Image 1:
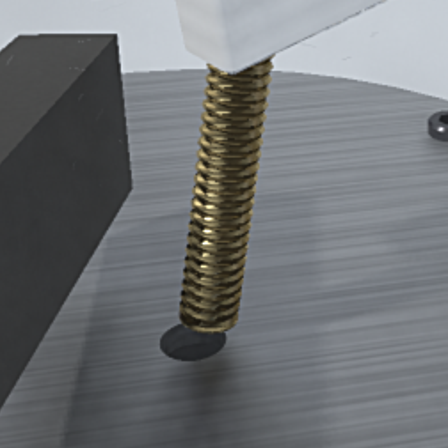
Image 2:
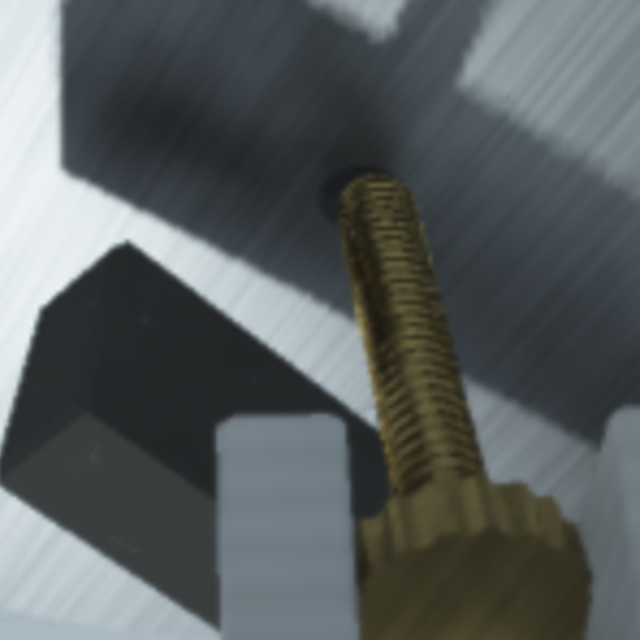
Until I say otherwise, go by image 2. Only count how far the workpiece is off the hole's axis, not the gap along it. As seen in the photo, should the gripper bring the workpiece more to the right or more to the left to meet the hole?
It should bring it more to the left.

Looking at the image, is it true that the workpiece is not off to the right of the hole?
No

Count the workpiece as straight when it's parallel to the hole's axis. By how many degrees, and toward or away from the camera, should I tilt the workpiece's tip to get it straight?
9 degrees, toward the camera.

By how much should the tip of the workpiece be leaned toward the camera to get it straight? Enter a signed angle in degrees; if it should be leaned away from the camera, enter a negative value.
9°

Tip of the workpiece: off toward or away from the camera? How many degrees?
Away, 9°

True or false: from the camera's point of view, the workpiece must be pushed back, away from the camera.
True

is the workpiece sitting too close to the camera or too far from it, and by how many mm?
too close to the camera, 1 mm

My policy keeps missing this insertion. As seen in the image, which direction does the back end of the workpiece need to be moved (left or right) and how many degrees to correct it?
Left, 4 degrees

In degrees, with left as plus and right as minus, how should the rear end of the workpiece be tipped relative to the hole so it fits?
+4°

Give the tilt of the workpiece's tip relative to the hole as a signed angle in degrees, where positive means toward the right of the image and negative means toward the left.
-4°
